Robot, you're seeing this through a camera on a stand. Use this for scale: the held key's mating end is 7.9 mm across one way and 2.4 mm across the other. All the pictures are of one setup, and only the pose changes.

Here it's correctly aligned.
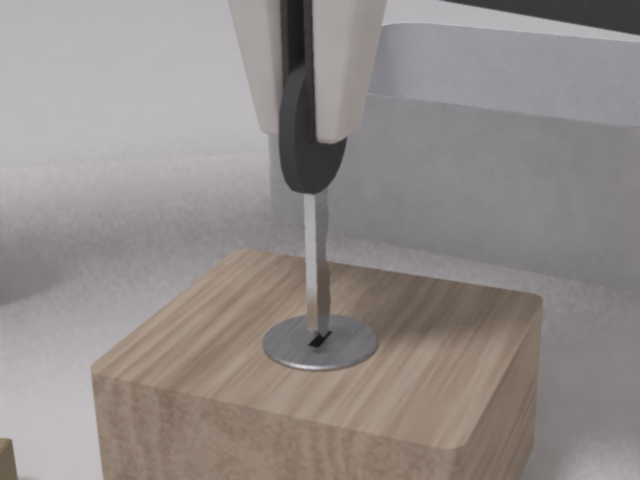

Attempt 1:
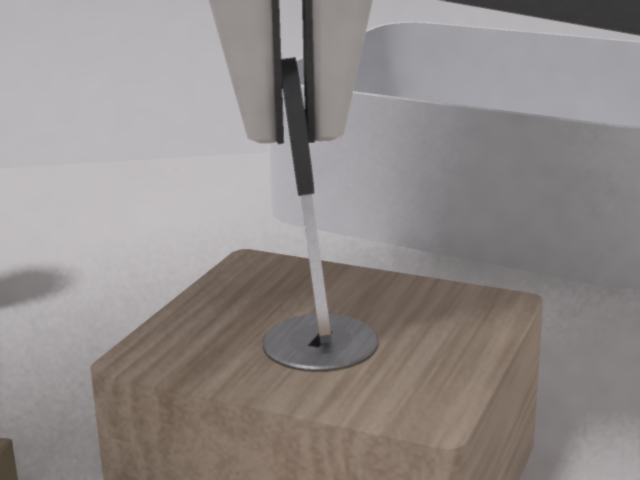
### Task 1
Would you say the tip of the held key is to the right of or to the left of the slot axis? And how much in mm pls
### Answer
right, 1.2 mm

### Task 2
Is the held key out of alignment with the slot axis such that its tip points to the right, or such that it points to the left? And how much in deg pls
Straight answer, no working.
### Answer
right, 6°

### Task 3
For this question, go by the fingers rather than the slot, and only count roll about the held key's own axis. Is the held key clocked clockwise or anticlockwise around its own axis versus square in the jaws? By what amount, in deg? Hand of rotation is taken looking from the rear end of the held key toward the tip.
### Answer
0°

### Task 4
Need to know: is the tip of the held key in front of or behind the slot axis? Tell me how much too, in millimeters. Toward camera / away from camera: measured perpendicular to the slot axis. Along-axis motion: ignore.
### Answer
in front, 1.7 mm

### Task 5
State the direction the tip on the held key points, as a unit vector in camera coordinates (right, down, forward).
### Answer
[0.13, 0.95, 0.30]

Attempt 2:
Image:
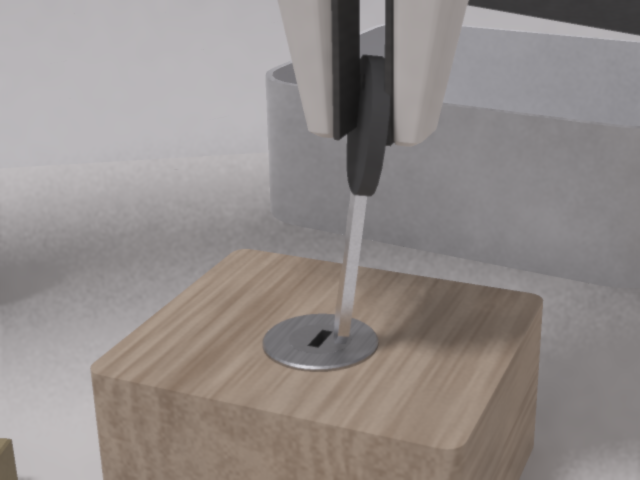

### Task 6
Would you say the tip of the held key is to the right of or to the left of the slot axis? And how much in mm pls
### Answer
right, 4.2 mm

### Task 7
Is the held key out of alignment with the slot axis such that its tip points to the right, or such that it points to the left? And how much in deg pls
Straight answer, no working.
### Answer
left, 7°

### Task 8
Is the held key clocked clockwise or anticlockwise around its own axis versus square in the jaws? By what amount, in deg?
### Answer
anticlockwise, 29°

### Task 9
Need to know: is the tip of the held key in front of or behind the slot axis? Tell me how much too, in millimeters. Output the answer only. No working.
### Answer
in front, 4.1 mm

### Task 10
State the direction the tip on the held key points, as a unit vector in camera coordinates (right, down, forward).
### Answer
[-0.11, 0.94, 0.32]

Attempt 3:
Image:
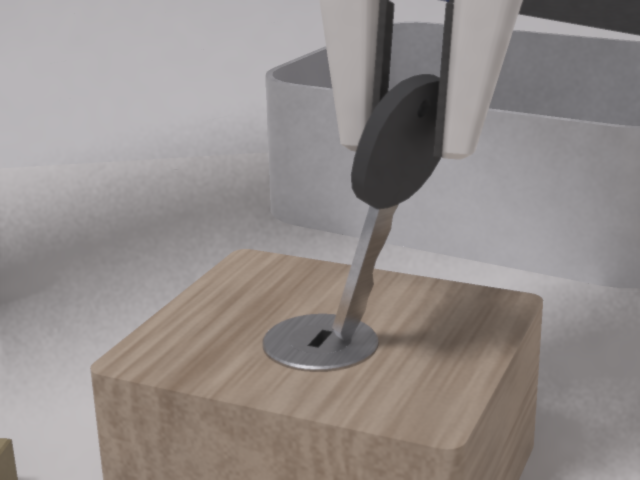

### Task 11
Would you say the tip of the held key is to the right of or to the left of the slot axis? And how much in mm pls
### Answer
right, 5.2 mm

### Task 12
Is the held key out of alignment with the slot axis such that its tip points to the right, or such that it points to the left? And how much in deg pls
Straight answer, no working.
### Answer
left, 15°

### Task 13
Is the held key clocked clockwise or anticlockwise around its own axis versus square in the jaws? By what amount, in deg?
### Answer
clockwise, 29°

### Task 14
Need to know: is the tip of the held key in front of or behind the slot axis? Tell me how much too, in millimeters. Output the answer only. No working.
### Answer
in front, 0.4 mm

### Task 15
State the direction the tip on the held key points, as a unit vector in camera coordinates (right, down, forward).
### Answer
[-0.24, 0.85, 0.47]

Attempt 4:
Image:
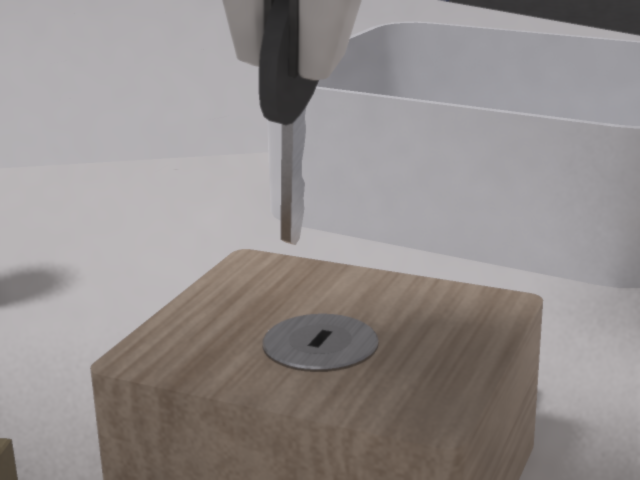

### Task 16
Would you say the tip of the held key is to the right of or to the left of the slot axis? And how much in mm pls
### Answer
left, 5.4 mm

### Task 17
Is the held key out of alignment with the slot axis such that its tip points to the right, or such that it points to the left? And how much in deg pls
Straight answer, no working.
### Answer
left, 3°

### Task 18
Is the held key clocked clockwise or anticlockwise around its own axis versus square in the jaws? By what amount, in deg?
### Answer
0°

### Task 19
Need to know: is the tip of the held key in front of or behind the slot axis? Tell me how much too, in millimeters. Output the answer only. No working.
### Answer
behind, 3.4 mm

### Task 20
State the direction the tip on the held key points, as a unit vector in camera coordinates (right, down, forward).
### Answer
[-0.03, 0.75, 0.66]
